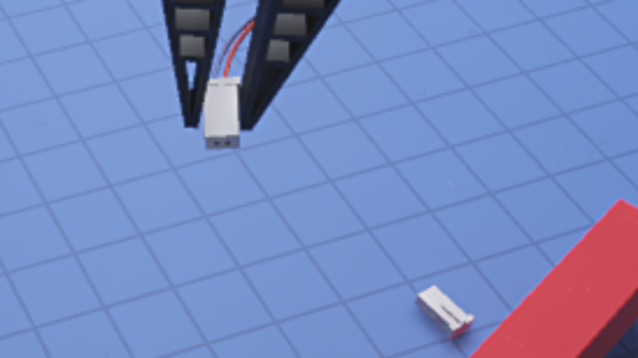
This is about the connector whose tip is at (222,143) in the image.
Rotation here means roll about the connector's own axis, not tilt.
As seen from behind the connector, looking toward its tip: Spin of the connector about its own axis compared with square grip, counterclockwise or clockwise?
clockwise

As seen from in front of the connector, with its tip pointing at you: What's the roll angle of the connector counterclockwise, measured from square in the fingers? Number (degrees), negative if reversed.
12
